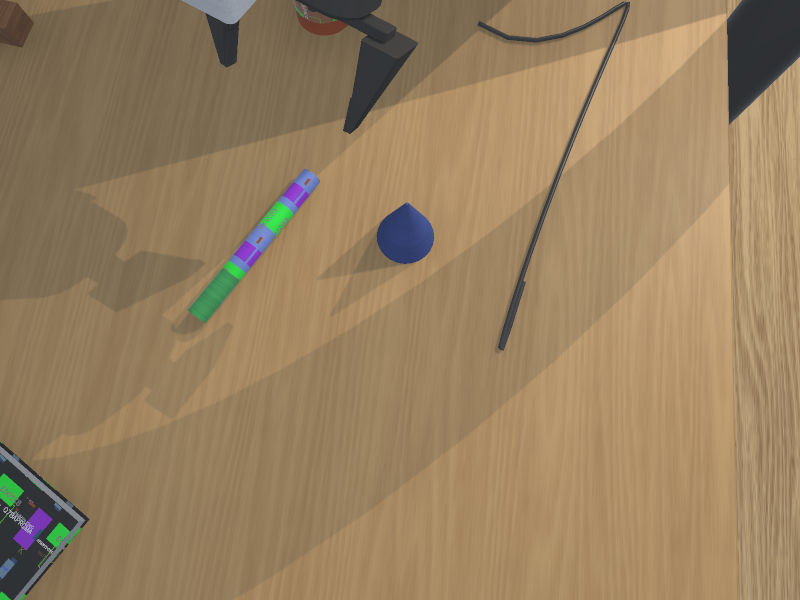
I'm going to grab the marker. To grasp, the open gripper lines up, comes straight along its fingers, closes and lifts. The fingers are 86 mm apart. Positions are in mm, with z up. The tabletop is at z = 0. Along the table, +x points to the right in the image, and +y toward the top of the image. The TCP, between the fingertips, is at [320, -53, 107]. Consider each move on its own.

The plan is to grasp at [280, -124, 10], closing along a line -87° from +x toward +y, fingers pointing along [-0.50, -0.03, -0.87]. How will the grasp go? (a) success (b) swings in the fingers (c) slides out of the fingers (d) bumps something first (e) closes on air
c

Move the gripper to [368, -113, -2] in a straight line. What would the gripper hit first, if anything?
The cone

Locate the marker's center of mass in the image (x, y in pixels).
[255, 244]

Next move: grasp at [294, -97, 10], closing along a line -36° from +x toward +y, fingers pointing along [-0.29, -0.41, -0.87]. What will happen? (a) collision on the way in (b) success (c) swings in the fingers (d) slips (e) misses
b

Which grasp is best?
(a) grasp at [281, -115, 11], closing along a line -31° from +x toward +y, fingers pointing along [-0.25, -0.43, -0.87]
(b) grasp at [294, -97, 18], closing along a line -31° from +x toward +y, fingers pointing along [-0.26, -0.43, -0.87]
(a)

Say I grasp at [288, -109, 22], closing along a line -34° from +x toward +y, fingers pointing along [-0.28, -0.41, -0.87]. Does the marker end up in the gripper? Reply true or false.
false
